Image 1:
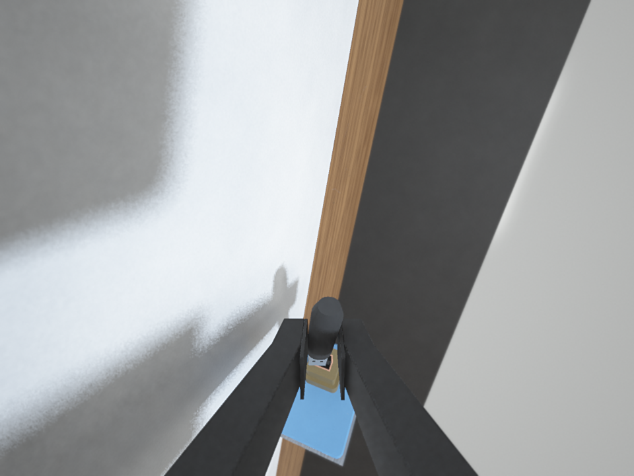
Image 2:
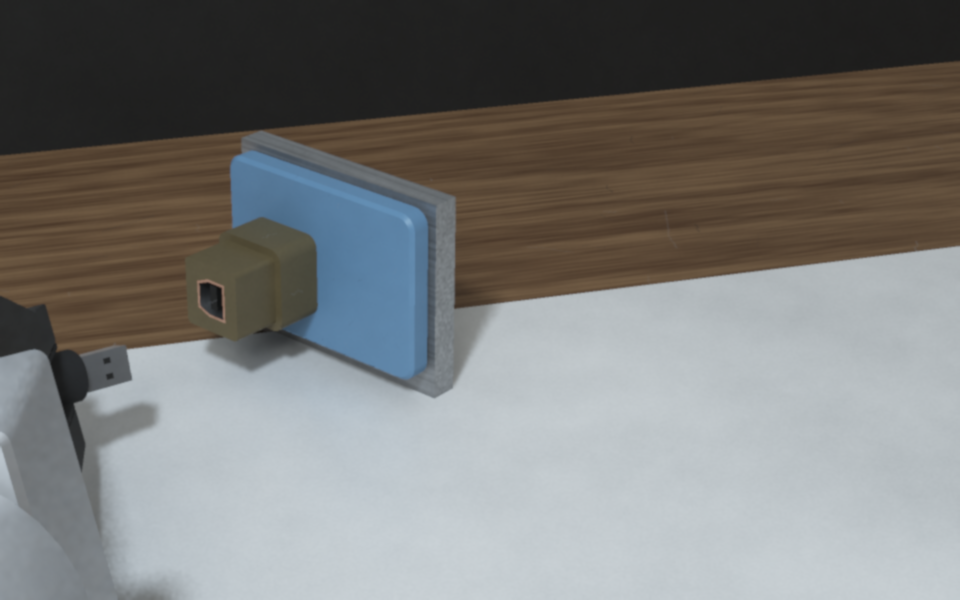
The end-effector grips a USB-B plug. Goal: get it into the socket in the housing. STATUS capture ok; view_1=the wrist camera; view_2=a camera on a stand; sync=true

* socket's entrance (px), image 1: (324, 360)
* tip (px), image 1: (316, 357)
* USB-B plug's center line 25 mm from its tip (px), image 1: (321, 336)
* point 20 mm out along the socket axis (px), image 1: (323, 350)
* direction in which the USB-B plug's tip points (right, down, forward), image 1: [-0.09, 0.65, 0.76]
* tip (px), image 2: (120, 362)
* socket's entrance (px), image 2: (211, 299)
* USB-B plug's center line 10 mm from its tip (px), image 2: (82, 372)
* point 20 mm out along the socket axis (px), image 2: (148, 327)
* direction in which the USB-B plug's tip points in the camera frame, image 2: [0.71, -0.21, 0.68]
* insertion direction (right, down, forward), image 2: [0.63, -0.33, 0.70]
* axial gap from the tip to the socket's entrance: 36.2 mm
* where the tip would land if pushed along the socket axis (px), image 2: (237, 308)
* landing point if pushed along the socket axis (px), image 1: (319, 375)

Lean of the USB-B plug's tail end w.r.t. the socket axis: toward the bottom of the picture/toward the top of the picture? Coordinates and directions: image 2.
up

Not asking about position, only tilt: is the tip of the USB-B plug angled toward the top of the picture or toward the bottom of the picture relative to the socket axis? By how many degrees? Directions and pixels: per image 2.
down, 8 deg

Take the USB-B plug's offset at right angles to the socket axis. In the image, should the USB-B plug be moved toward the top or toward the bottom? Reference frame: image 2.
Top

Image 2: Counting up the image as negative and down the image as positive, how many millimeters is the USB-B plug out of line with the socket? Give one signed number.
+4.7 mm

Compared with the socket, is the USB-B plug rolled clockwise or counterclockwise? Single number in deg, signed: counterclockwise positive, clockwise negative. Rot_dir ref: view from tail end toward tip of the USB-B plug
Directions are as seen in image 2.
20

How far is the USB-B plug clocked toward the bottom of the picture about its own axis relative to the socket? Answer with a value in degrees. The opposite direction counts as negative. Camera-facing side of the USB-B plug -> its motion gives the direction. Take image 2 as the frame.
-20

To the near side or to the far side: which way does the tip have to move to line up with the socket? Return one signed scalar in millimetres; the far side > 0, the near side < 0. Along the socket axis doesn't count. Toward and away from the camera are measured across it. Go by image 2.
7.6

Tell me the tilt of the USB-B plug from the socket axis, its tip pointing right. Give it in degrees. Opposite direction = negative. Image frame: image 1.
-7

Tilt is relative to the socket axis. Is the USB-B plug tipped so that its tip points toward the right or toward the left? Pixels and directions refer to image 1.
Its tip points toward the left.
